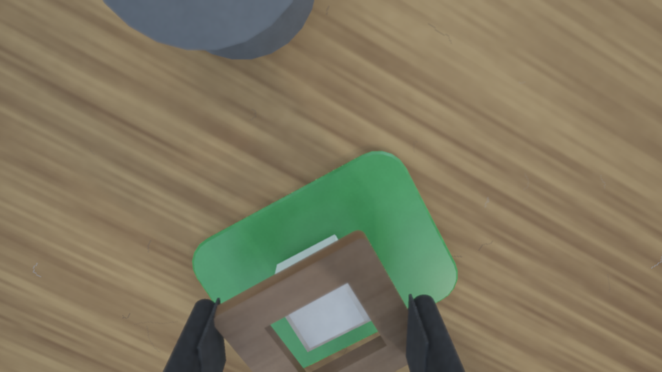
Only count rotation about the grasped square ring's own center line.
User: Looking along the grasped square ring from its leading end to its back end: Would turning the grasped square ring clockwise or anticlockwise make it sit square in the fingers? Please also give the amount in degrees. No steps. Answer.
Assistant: 27° anticlockwise
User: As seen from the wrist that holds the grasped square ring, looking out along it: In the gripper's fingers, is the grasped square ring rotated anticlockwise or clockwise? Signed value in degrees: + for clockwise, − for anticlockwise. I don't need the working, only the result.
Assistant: -27
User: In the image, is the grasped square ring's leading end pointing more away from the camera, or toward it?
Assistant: away
